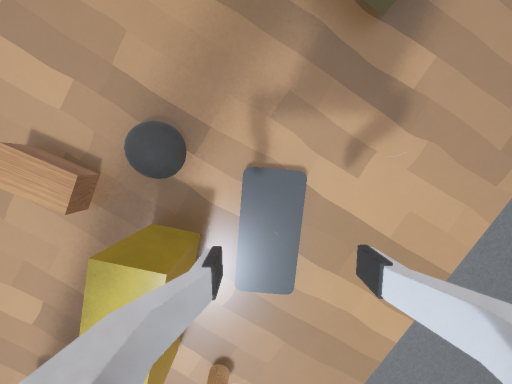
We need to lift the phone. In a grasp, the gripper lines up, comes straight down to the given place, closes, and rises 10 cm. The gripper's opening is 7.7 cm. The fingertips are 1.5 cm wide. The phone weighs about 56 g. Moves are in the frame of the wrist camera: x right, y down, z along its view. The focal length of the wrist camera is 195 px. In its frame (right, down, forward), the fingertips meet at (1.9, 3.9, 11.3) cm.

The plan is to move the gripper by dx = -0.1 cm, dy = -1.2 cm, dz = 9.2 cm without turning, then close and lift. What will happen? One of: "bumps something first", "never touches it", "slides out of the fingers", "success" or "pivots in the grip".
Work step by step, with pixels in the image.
Open fingertips: (236, 218) and (309, 217)
Their height above the table: 0.5 cm
Way in: clear.
The fingers overlap it by 0.3 cm from their tips.
Width at the pads: 6.6 cm
Once gripped, the pads press on it about 5° from head-on.
Weight: about 56 g
Center of mass: (269, 232), 1.6 cm horizontally from the middle of where it's gripped
The pads can hold that.
Answer: success
